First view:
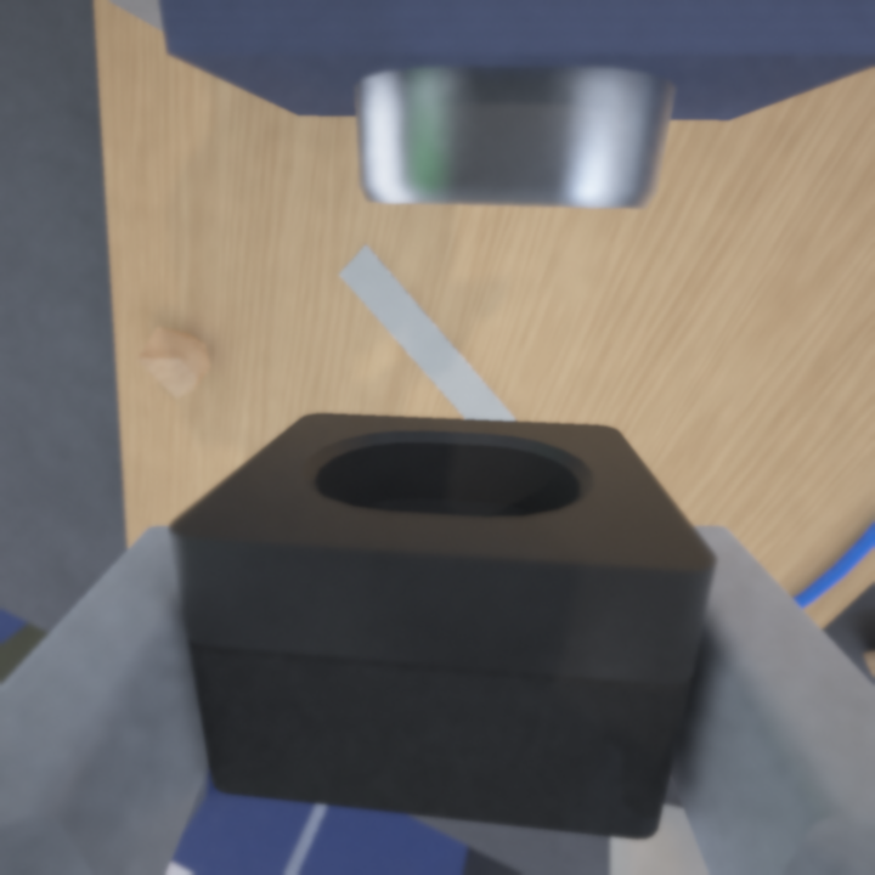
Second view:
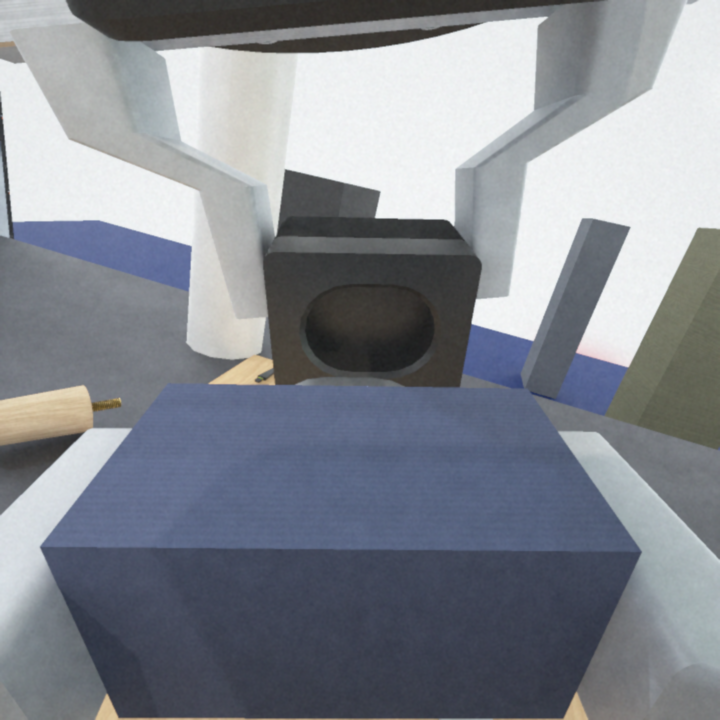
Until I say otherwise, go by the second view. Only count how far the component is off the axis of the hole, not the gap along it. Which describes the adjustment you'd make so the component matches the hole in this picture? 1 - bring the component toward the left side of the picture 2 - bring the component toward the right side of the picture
2

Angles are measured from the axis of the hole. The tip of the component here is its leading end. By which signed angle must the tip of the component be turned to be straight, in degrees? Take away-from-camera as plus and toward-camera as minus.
-5°

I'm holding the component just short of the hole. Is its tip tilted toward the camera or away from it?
Away from the camera.

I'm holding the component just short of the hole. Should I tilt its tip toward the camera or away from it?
Toward the camera.

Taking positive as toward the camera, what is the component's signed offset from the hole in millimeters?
-2.7 mm
